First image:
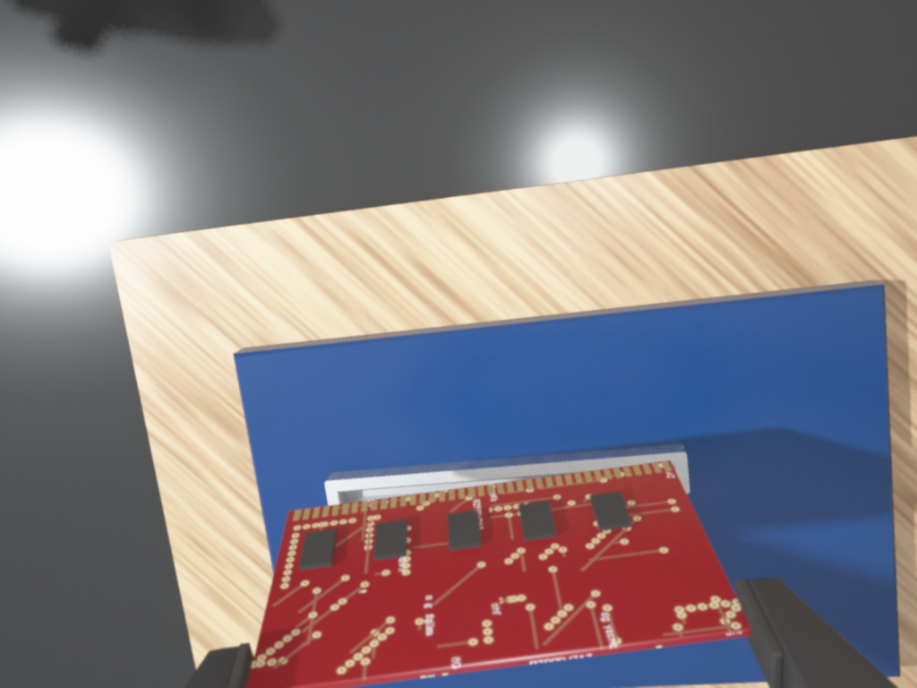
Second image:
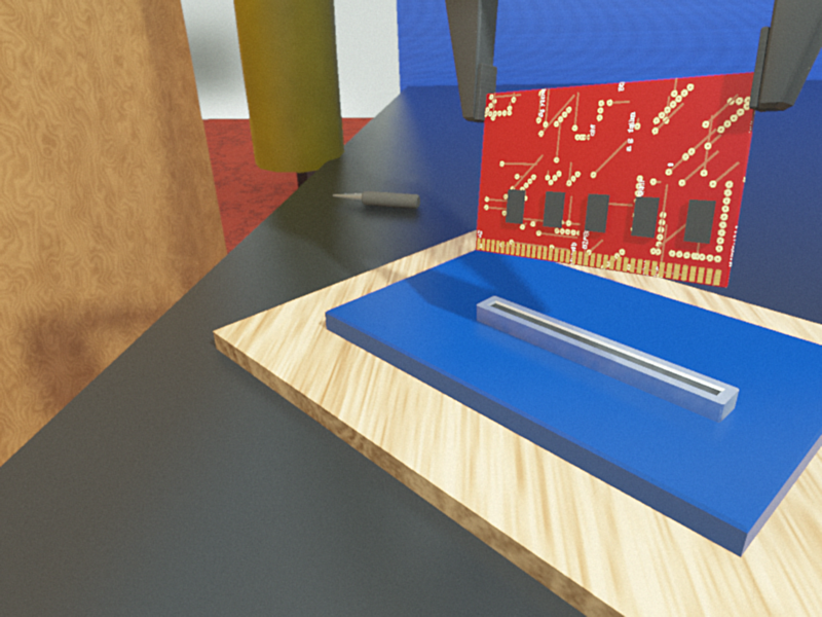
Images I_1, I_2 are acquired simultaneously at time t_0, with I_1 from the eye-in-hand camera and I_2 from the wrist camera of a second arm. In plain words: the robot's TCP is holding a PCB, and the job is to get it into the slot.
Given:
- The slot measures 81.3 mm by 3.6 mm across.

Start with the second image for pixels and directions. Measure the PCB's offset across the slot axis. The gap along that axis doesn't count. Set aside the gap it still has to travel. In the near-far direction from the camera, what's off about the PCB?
It's too near the camera.

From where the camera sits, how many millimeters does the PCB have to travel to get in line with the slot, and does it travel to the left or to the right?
4.9 mm, to the right

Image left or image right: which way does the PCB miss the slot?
Image left

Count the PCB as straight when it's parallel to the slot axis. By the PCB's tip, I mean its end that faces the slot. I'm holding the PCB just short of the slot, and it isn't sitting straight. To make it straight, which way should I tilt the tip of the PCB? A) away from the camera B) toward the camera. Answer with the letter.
A

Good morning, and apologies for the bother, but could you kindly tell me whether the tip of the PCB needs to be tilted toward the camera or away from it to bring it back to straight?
Away
